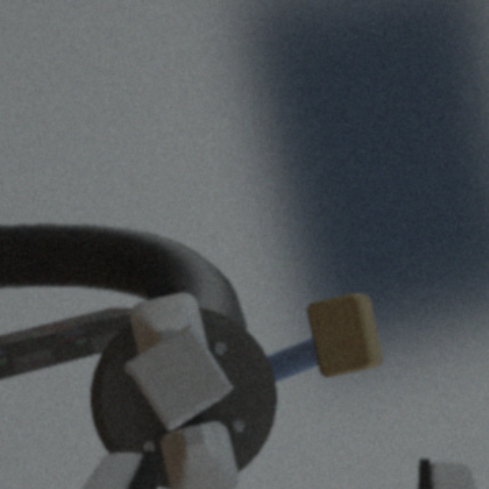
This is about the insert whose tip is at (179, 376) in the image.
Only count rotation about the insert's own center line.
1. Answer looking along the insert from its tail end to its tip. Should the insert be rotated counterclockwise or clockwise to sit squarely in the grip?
Counterclockwise
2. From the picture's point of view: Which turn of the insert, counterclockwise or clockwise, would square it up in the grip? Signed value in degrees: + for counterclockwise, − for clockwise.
-20
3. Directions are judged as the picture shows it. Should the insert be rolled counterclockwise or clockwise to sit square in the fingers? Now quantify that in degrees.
Clockwise, 20°
